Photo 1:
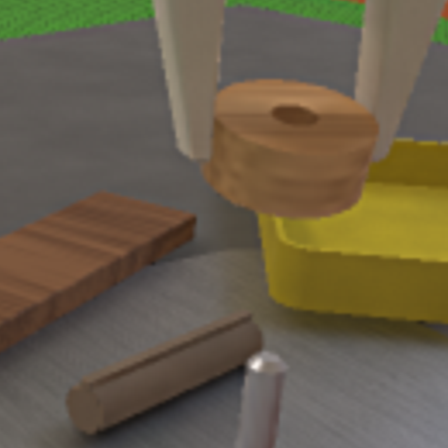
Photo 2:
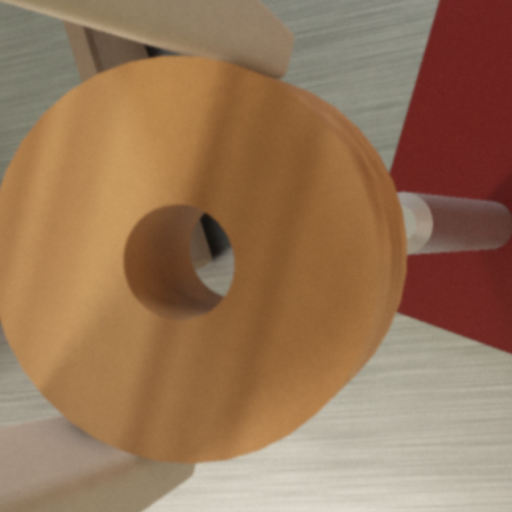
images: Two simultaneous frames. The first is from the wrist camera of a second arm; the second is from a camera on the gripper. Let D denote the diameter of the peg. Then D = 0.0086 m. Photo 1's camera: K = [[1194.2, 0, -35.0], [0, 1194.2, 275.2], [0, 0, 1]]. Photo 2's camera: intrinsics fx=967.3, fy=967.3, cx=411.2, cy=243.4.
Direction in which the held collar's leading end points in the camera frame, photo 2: [0.15, -0.07, 0.99]
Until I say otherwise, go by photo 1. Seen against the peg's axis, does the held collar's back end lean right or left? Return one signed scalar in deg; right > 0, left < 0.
4
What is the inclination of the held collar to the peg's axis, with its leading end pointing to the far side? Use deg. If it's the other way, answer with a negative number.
11
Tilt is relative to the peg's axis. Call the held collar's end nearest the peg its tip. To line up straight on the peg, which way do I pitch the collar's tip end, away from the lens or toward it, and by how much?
Toward the lens, 11°
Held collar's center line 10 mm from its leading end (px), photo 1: [290, 134]
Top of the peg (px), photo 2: [398, 223]
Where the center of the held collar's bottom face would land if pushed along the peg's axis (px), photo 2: [393, 243]
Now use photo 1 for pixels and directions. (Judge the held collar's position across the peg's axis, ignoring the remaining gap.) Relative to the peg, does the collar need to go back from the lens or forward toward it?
Back from the lens, 1.2 mm.
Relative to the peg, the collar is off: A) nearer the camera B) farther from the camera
A
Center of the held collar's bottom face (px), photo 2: [236, 249]
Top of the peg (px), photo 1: [268, 357]
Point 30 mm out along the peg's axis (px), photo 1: [286, 230]
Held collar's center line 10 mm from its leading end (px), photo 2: [198, 258]
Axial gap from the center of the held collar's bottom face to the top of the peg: 41.7 mm
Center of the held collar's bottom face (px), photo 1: [280, 177]
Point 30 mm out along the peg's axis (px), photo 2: [298, 221]
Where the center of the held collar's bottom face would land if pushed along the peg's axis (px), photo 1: [255, 357]
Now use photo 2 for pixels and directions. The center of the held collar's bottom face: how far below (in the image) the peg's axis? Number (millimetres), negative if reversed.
2.8
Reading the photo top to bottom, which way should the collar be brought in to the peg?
Toward the top
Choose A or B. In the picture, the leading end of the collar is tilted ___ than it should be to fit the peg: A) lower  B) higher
B
